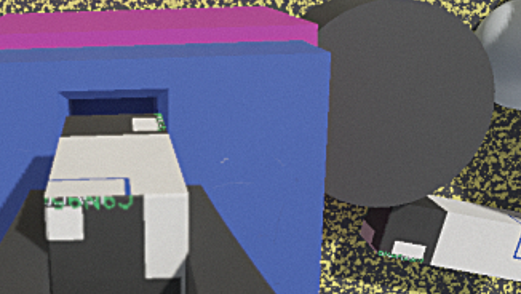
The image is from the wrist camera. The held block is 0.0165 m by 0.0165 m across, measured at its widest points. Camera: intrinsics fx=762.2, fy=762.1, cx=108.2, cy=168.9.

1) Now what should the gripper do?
It's lined up and straight, so guide it straight in.

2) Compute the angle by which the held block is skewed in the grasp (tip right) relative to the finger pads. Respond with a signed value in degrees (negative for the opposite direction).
0.0
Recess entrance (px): (114, 144)
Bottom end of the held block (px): (114, 160)
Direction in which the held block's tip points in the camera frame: [0.00, -0.27, 0.96]
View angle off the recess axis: 14.0°

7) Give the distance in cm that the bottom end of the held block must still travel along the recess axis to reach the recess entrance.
Can't tell exactly when looking along the axis: roughly 0.40 to 2.00 cm. A look from the side would settle it.
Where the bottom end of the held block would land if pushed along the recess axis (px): (114, 144)
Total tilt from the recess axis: 0.1°
